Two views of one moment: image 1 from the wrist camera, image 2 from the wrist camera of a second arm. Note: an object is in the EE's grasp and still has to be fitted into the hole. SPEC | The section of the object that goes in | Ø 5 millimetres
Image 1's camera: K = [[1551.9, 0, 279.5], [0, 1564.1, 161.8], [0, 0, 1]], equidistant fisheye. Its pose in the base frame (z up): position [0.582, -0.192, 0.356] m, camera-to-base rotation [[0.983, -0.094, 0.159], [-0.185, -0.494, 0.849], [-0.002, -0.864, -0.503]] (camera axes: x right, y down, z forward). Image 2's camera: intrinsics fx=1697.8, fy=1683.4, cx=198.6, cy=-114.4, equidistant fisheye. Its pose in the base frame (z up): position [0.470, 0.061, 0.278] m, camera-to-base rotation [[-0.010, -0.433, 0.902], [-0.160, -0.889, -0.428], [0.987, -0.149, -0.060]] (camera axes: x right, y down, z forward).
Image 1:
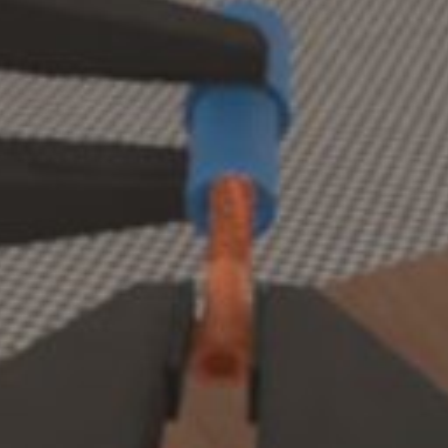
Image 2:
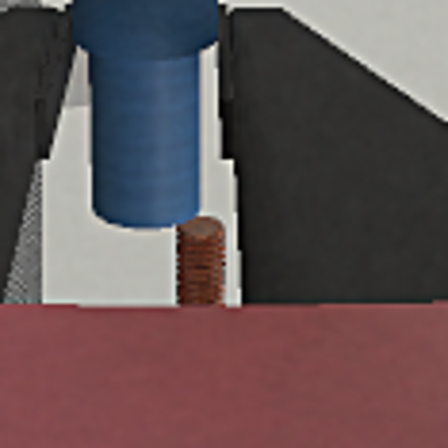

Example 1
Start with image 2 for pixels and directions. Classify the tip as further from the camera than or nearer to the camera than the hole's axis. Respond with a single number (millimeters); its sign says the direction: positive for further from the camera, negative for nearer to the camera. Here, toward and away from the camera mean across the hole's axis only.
0.2
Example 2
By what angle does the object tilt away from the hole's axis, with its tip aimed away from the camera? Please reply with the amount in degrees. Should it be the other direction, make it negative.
0
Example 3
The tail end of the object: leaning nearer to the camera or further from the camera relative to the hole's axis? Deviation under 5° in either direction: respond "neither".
neither
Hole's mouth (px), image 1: (231,210)
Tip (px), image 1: (232,189)
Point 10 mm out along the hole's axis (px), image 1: (228,268)
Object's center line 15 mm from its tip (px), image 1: (226,279)
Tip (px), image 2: (200,225)
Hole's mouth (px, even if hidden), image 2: (146,205)
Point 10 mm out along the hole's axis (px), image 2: (148,293)
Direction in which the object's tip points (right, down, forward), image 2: [0.00, -0.97, -0.24]
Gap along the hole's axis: 2.3 mm
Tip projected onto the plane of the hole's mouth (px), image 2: (200,204)
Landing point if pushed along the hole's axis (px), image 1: (233,176)
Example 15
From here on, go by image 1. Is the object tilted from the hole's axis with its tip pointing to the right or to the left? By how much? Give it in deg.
0°
